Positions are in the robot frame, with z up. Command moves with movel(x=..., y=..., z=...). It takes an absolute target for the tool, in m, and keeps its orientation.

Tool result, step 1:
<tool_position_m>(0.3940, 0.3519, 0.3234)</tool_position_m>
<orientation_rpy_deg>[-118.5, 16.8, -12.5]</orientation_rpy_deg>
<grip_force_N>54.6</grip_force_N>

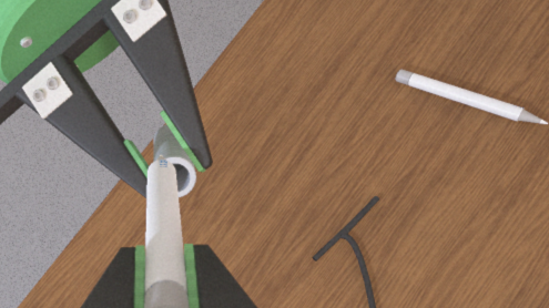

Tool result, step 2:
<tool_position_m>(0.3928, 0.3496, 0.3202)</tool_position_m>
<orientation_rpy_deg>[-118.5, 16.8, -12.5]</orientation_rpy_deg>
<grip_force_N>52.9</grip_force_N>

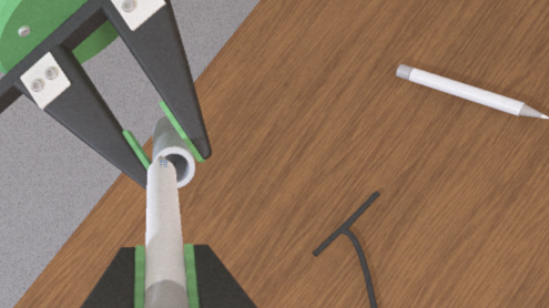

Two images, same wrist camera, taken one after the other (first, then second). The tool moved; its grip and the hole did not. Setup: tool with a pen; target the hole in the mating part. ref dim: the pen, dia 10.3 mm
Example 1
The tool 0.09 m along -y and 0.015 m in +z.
movel(x=0.3928, y=0.2596, z=0.3352)
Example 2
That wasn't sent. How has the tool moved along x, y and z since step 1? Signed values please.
(-0.0012, -0.0023, -0.0032)
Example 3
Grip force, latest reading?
52.9 N
